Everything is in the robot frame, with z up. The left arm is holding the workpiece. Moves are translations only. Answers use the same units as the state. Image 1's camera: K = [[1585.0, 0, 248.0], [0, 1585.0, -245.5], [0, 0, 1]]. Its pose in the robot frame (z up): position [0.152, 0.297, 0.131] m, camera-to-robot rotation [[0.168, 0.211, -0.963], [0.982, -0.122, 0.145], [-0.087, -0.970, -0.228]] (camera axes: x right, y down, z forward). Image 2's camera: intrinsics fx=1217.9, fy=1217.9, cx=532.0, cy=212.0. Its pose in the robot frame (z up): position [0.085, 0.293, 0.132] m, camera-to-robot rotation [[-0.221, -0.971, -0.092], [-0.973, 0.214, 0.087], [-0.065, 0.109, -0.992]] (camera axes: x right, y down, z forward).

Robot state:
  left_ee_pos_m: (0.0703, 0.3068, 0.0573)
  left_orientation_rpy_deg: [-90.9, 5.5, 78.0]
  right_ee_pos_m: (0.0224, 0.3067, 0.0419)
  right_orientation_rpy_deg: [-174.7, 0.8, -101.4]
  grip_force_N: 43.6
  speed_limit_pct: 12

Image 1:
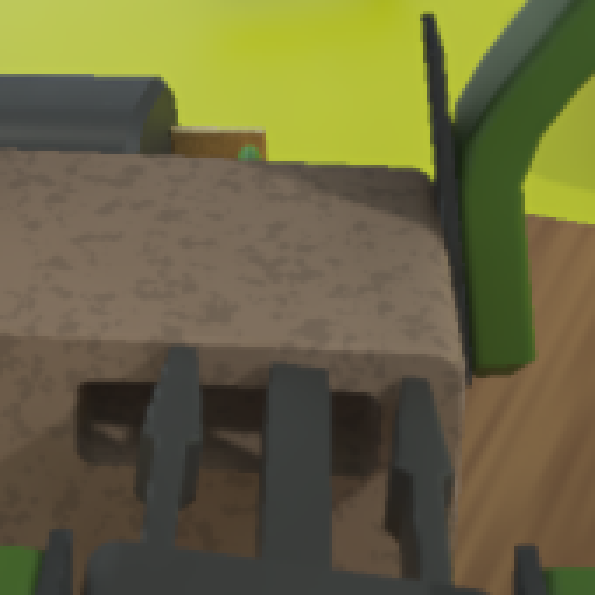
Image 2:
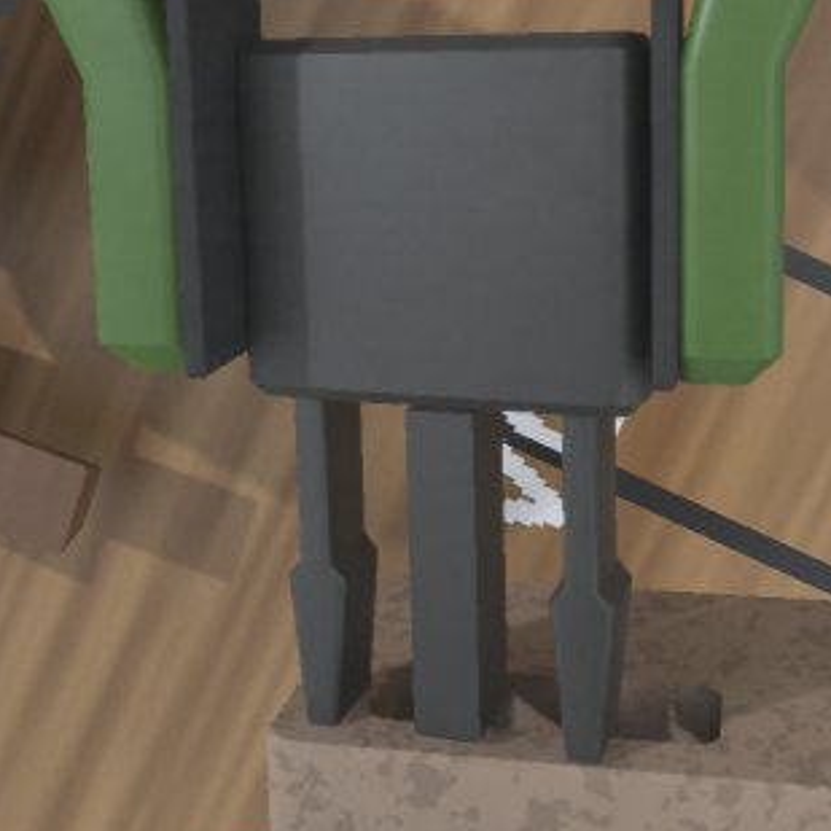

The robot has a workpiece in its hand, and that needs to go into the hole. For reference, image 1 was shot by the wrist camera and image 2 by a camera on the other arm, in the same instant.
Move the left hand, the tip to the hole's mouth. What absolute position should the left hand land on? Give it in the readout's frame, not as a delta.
(0.0691, 0.3014, 0.0547)
